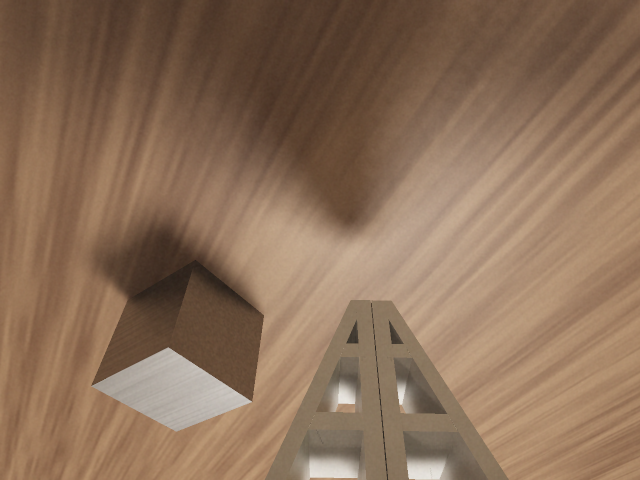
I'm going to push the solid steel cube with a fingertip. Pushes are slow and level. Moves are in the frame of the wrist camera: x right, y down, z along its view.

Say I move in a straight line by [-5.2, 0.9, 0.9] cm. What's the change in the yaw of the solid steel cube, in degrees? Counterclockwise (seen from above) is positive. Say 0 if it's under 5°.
30

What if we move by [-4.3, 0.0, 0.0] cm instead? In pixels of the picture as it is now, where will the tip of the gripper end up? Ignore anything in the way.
[188, 323]
